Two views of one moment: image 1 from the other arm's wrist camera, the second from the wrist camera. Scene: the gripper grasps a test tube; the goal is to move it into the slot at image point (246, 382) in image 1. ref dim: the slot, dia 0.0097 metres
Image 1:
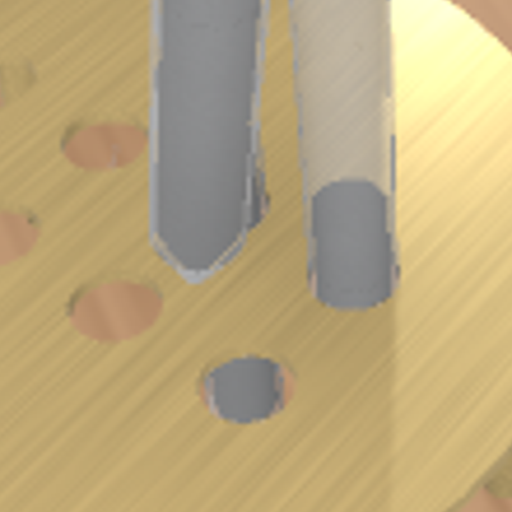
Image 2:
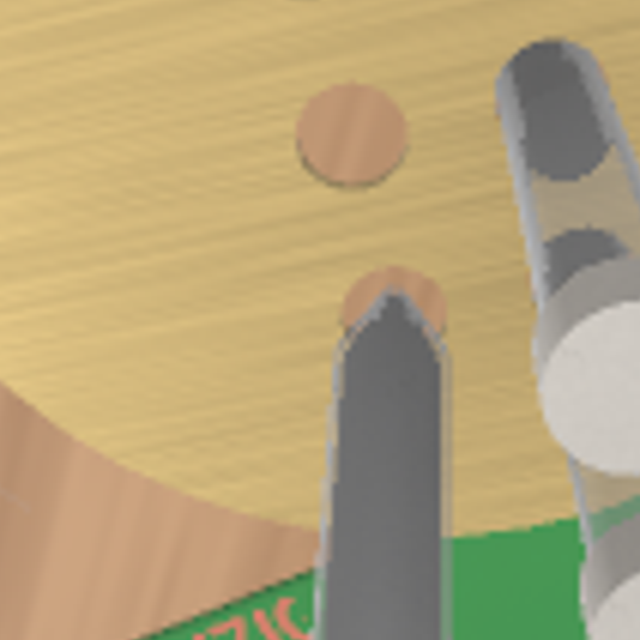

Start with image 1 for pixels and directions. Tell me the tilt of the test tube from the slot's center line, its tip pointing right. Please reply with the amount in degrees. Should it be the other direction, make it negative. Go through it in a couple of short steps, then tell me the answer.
Tip at (195, 273)
30 mm back along its center line: (205, 88)
If it were straight, that would be at (163, 36)
The difference has a component of 35.8 px right
At about 12.06 px/mm, that's 35.8 / 12.06 = 3.0 mm
Its tail end leans asin(3.0 / 30) = 6° that way, so its tip points left
=> -6

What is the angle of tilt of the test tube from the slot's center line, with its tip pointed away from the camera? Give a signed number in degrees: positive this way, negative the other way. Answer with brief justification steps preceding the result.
If it were straight, the test tube would be seen about 42° from end-on
It's seen about 30° from end-on
Its tail end leans 42 - 30 = 12° towards the camera, so its tip points away from the camera
=> 12

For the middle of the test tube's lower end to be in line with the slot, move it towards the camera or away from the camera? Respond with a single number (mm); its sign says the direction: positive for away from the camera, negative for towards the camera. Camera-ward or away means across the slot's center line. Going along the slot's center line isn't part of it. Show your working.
Image 1: tip at (195, 273), slot at (246, 382)
Image 2: tip at (394, 297), slot at (394, 315)
Let g be the gap along the axis, d the offset away from image 1's camera, and s the offset to the right in image 1
s ≈ -3.6 mm
In image 1 it looks 10.8 mm out along the axis: 0.63 g + 0.78 d + 0.01 s = 10.8
In image 2 it looks -1.5 mm out along the axis: 0.43 g - 0.75 d + 0.49 s = -1.5
Solving: g = 10.3 mm, d = 5.6 mm
=> -5.6

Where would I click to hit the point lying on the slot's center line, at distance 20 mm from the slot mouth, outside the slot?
(231, 243)

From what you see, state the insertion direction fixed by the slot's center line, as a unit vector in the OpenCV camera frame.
[0.02, 0.72, 0.69]

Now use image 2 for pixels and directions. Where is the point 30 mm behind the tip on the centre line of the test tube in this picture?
(384, 572)

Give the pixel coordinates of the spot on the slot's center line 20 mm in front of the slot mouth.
(396, 425)

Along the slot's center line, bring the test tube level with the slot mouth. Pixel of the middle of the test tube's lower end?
(393, 247)

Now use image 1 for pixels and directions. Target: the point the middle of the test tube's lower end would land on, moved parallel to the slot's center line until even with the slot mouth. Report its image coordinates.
(204, 344)
